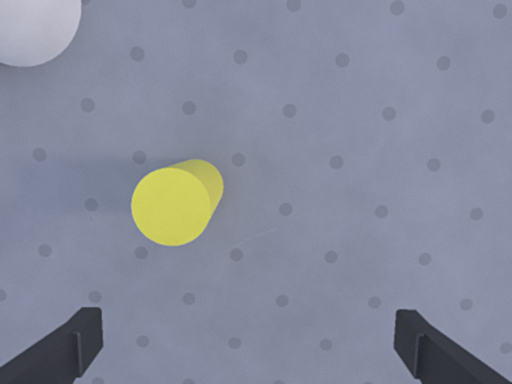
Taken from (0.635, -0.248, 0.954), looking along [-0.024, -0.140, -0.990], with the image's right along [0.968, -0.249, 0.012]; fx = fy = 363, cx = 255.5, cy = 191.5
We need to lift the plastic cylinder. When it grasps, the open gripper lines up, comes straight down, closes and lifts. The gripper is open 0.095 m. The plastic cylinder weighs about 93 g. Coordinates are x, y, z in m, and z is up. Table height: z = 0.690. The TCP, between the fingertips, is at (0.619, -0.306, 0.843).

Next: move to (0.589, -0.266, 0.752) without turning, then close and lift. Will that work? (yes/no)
yes

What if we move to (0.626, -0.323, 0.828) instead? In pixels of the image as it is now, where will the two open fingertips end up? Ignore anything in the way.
(150, 343) and (404, 344)

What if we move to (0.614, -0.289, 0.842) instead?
(70, 281) and (364, 283)
